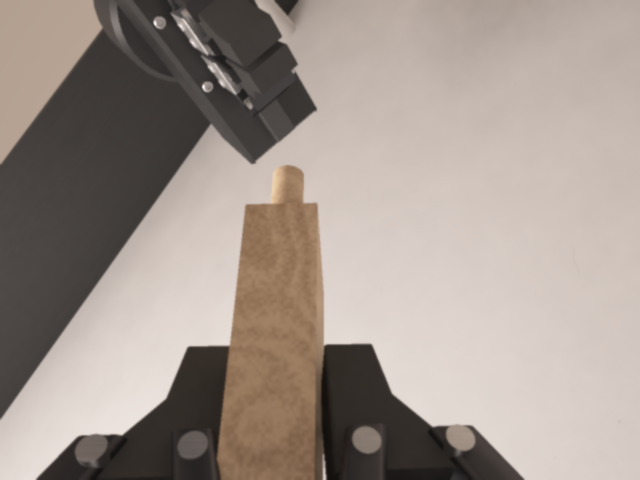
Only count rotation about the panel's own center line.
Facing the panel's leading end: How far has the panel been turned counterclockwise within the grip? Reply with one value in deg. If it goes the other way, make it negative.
-6
